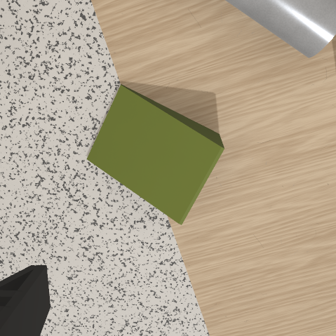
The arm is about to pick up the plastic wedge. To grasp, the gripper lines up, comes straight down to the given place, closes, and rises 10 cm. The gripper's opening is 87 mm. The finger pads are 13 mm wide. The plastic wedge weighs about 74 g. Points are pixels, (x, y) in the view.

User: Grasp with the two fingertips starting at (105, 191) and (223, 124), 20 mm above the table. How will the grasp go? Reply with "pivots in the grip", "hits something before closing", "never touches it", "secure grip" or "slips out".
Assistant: slips out
